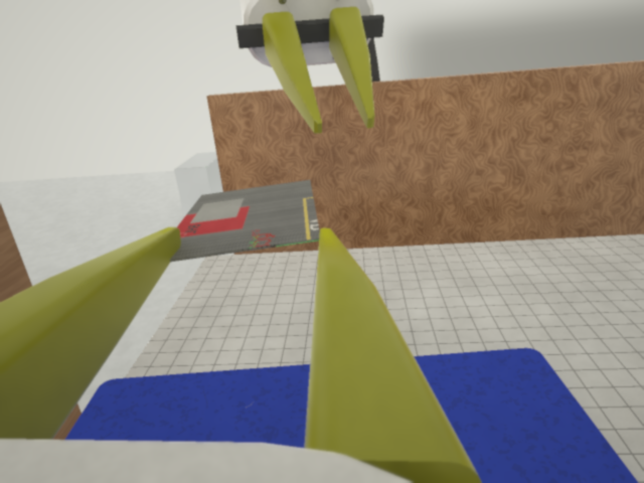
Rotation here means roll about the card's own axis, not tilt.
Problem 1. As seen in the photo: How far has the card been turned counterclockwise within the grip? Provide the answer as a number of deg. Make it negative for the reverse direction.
8

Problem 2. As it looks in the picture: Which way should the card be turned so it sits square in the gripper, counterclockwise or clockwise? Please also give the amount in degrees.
Clockwise, 8°

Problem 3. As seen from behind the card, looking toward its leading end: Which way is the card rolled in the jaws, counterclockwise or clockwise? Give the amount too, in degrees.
Counterclockwise, 8°

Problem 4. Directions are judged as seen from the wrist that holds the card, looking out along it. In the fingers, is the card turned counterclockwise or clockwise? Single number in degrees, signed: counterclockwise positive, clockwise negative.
8
